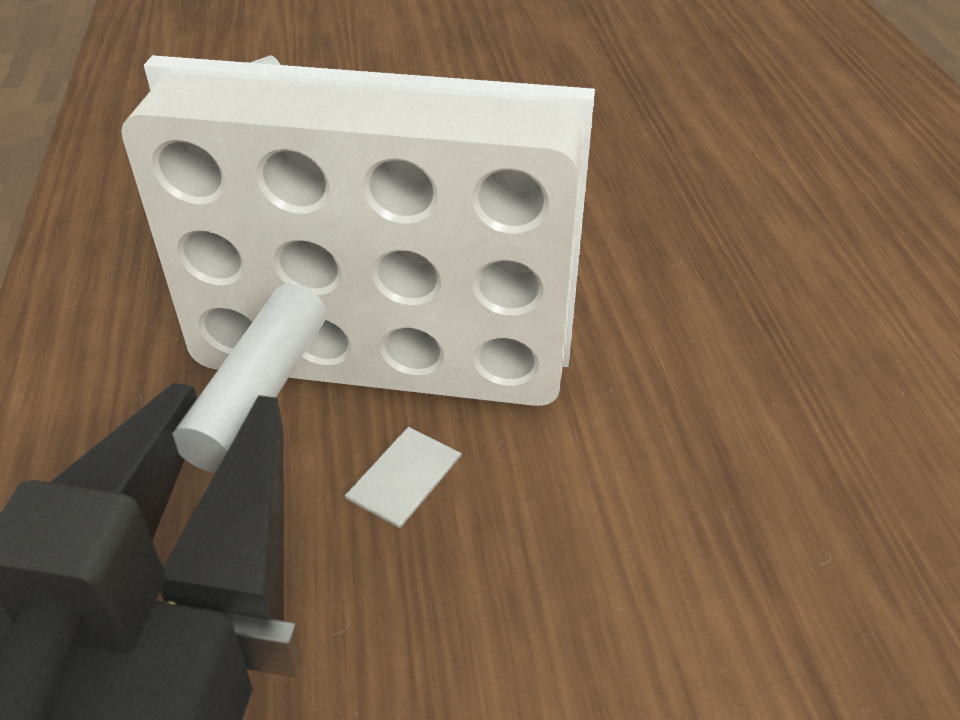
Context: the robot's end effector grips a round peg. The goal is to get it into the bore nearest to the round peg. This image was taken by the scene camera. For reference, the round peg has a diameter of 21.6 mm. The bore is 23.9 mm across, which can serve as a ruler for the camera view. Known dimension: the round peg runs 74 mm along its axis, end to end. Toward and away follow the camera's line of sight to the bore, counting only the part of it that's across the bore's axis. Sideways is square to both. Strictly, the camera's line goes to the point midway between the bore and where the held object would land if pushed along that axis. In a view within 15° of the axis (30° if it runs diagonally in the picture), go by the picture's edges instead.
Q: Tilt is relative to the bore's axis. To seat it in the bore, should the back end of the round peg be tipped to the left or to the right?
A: right
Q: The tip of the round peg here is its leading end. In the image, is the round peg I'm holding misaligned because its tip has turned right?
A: Yes
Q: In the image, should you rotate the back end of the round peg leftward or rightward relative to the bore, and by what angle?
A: Rightward, 7°
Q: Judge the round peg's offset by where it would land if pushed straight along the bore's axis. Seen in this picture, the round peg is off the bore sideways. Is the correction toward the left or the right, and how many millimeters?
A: Toward the left, 3.6 mm
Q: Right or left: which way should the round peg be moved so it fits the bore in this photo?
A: left
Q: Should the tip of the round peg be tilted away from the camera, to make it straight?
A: Yes
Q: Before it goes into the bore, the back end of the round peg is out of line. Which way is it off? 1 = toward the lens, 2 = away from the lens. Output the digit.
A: 2
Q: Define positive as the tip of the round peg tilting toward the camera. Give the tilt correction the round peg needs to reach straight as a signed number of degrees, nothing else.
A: -4
